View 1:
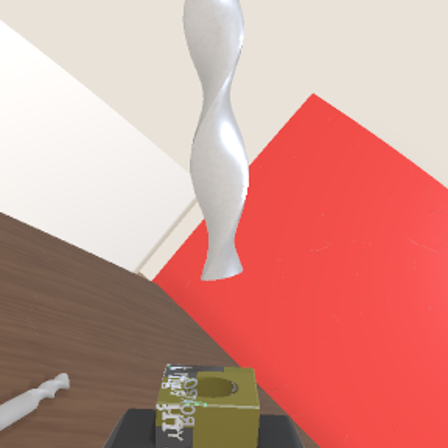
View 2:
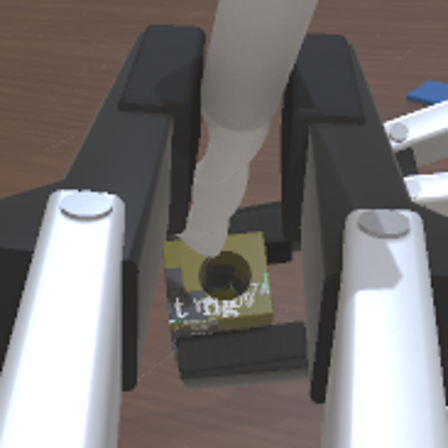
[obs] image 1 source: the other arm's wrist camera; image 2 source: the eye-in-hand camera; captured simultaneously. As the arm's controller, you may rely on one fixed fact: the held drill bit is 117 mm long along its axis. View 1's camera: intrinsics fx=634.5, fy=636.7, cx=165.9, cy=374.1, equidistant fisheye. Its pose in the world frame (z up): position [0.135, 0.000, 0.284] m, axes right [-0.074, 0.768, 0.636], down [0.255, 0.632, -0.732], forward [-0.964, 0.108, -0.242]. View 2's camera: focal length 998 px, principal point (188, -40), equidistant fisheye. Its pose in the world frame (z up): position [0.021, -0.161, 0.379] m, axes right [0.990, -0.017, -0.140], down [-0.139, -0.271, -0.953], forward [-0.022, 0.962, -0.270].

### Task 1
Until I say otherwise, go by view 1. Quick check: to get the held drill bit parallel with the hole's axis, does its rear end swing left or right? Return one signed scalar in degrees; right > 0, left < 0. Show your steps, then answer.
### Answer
Leading end at (222, 274)
30 mm back along its center line: (217, 119)
If it were straight, that would be at (227, 120)
The difference has a component of 9.5 px left
At about 5.36 px/mm, that's 9.5 / 5.36 = 1.8 mm
Its rear end leans asin(1.8 / 30) = 3° that way, so its leading end points right
Answer: 3
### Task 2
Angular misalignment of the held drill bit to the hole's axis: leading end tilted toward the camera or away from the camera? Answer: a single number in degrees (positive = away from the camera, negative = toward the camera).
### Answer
5
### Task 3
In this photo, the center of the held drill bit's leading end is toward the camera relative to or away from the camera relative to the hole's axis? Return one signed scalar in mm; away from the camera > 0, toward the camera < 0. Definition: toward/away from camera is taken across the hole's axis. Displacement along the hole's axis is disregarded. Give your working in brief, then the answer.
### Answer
View 1: leading end at (222, 274), hole at (209, 386)
View 2: leading end at (196, 237), hole at (225, 275)
Let g be the gap along the axis, d the offset away from view 1's camera, and s the offset to the right in view 1
s ≈ 1.5 mm
In view 1 it looks 22.1 mm out along the axis: 0.94 g + 0.35 d = 22.1
In view 2 it looks -6.0 mm across the axis (right is positive): -0.99 d - 0.15 s = -6.0
Solving: g = 21.3 mm, d = 5.8 mm
Answer: 5.8
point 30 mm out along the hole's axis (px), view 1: (215, 233)
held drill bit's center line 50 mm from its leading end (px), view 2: (226, 139)
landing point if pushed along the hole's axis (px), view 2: (197, 271)
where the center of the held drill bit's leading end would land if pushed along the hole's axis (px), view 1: (217, 377)
